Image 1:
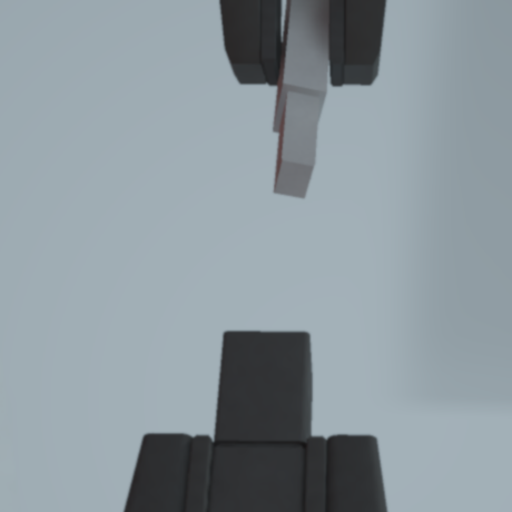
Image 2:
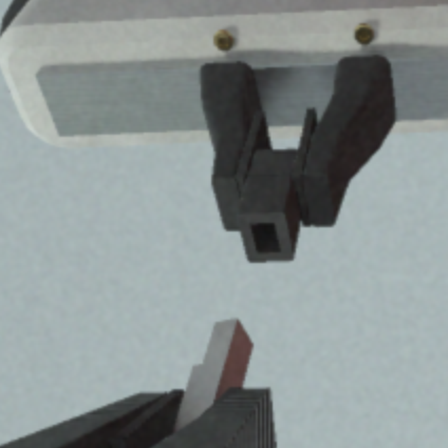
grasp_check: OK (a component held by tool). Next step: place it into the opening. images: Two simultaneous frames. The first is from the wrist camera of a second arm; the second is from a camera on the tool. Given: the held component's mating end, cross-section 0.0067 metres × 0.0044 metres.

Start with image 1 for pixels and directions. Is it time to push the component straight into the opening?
No. Twist the component 13 degrees clockwise, as seen from its rear end. Shift the component 1.8 mm to the left. Then guide it straight in.
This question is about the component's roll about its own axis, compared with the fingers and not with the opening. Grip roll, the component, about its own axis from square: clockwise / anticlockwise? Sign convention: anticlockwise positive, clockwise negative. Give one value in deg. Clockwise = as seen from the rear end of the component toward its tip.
+13
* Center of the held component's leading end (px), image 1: (293, 180)
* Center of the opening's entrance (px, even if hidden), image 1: (270, 359)
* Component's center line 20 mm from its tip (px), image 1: (301, 74)
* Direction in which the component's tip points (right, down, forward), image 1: [-0.03, 0.88, -0.48]
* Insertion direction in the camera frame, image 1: [-0.01, 0.88, -0.48]
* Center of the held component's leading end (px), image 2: (234, 332)
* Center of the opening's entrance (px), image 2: (265, 238)
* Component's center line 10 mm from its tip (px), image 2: (224, 370)
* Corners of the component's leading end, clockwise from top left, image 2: (215, 321), (237, 316), (254, 343), (231, 348)
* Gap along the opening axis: 28.1 mm
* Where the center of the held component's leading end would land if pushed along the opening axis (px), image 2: (257, 241)
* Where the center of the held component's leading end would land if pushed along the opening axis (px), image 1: (285, 362)
